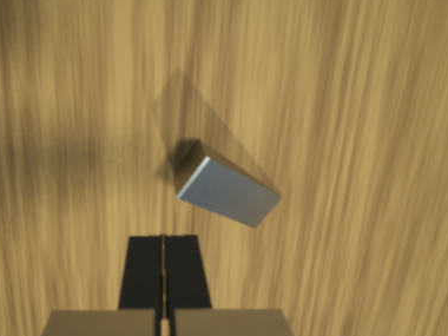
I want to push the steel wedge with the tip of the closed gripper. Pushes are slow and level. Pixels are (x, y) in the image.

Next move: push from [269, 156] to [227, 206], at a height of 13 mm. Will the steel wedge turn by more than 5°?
Yes.
